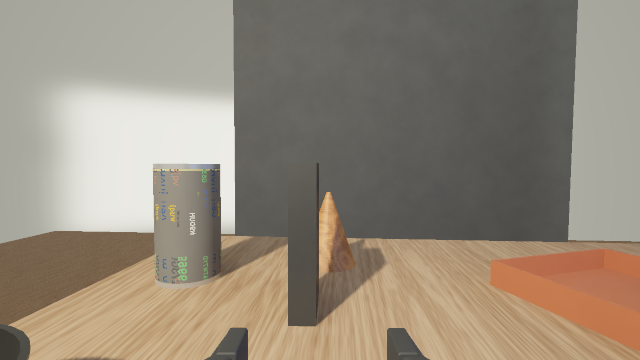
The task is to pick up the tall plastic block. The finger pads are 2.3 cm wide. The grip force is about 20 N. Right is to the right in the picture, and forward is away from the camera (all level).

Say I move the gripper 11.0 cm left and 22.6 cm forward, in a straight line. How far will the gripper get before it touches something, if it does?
About 10.2 cm

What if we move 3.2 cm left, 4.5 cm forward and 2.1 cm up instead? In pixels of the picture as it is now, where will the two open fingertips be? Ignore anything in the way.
(210, 275) and (317, 276)

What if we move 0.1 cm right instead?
(250, 354) and (388, 354)

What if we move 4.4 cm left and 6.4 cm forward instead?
(204, 297) and (300, 297)

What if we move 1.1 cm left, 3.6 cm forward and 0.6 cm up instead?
(243, 306) and (354, 307)

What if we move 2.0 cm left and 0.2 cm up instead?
(205, 350) and (343, 350)
